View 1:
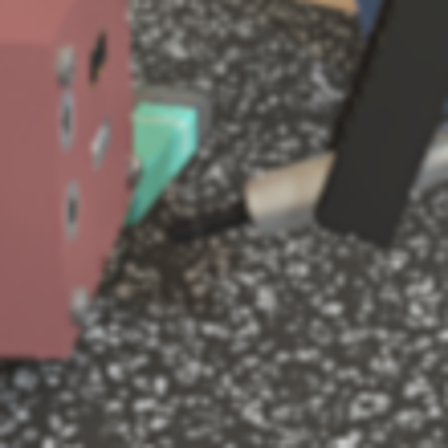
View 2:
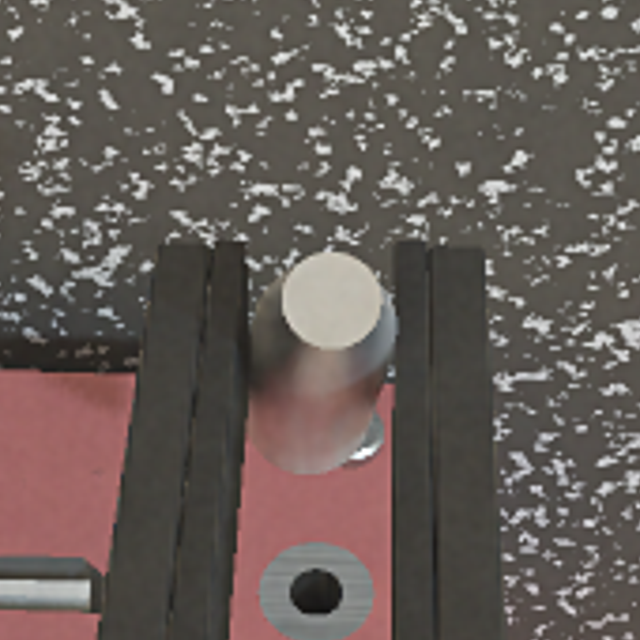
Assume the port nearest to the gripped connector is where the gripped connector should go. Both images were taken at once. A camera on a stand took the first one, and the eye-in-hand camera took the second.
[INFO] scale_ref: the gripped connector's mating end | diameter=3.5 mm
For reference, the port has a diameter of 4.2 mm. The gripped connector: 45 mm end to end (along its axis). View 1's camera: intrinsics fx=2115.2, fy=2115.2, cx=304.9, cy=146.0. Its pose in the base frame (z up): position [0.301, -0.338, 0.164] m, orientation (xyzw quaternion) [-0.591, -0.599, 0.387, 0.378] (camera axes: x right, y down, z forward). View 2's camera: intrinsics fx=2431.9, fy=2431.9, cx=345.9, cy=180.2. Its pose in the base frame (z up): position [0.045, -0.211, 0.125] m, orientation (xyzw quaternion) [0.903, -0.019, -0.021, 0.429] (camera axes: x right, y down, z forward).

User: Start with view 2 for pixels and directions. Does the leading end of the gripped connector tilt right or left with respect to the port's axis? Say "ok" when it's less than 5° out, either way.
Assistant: ok
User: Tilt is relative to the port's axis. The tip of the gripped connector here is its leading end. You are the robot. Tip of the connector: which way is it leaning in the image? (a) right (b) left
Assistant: b
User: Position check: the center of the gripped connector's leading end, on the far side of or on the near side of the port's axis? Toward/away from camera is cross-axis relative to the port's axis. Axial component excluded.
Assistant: Far side
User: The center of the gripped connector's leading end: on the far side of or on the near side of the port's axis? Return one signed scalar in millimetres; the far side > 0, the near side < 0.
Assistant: 4.0
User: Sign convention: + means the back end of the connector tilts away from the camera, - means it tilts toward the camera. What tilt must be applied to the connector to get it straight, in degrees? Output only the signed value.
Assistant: +21.7
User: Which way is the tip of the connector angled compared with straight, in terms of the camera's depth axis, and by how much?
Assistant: Away from the camera, 21.7°
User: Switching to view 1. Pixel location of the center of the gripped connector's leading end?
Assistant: [170, 234]
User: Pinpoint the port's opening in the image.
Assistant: [71, 210]
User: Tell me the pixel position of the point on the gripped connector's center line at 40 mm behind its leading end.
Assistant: [431, 155]
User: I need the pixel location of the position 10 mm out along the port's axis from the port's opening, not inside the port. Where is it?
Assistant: [141, 213]
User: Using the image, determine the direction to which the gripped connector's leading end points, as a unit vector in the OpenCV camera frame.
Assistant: [-0.92, 0.29, 0.28]
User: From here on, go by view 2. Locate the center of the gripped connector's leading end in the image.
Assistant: [298, 451]
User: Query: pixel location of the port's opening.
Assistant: [316, 592]
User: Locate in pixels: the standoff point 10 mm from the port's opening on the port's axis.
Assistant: [319, 525]
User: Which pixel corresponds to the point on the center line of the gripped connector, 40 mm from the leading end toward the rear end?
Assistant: [327, 319]
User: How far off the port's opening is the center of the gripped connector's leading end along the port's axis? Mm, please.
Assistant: 13.7 mm
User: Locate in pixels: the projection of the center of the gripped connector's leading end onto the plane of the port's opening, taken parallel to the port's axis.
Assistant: [295, 546]
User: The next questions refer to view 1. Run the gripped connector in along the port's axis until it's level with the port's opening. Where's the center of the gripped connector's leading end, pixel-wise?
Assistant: [75, 230]
